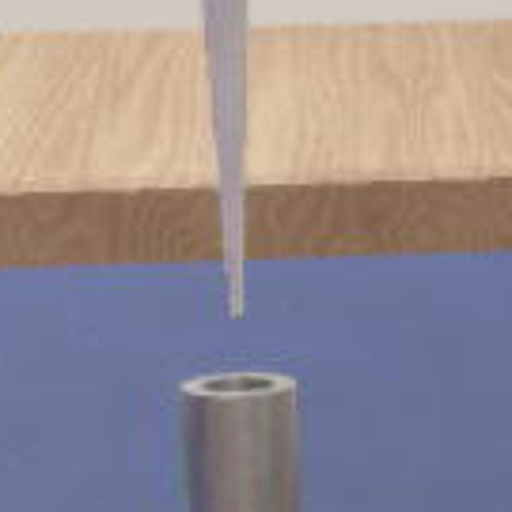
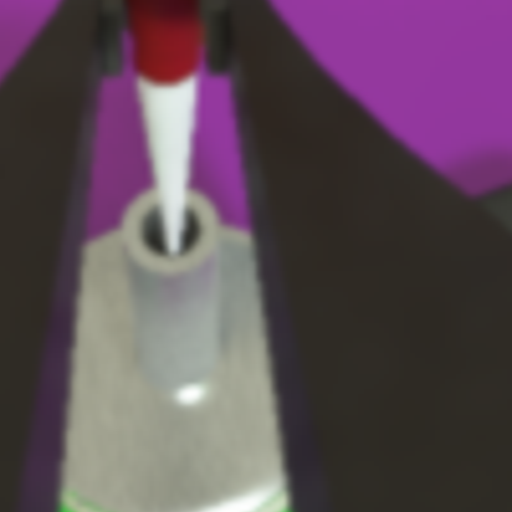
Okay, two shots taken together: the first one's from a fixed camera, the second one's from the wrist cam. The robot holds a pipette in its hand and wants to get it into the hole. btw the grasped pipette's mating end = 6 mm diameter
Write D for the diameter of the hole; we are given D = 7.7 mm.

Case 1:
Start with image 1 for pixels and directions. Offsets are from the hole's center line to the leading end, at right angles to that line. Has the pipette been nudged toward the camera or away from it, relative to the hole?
Away from it

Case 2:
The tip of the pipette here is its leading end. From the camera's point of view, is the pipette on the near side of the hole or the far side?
The far side.

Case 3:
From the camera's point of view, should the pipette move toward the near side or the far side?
Toward the near side.
